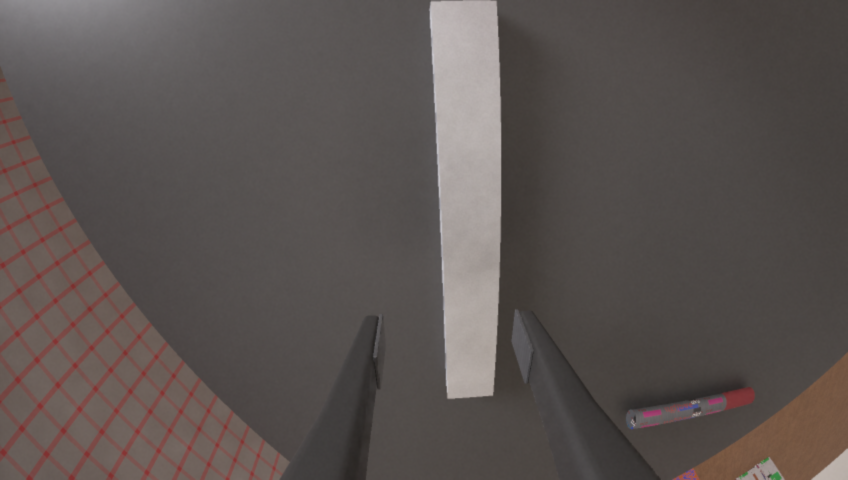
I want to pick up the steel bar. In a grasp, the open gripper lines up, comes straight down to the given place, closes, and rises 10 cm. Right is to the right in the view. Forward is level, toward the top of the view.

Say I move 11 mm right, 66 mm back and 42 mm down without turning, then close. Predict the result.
It swings in the fingers, since they grip too far from its center of mass.

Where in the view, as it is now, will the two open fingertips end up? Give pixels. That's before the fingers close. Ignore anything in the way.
(413, 376) and (504, 372)

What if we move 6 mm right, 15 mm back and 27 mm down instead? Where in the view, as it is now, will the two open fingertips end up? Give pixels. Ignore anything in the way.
(402, 323) and (511, 319)

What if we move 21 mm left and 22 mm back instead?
(340, 367) and (461, 365)

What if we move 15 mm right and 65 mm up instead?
(419, 455) and (595, 439)
